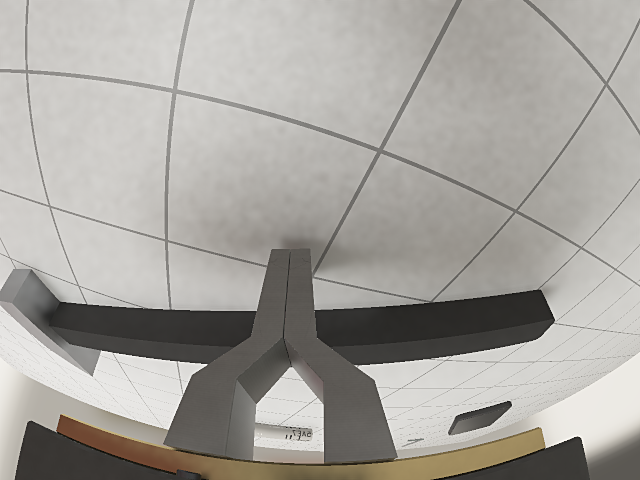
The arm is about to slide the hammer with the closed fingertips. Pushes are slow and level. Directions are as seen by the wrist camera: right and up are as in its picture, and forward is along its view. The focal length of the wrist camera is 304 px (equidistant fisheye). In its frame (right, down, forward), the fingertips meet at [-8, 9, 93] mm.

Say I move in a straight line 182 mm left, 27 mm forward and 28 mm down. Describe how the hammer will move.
It slides, and turns counterclockwise by about 20° (seen from above).

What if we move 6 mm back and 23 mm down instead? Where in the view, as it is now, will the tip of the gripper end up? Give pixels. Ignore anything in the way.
[292, 346]

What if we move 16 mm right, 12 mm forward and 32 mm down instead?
[341, 352]

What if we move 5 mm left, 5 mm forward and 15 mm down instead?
[281, 313]

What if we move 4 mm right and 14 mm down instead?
[306, 314]

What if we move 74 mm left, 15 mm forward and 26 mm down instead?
[126, 322]
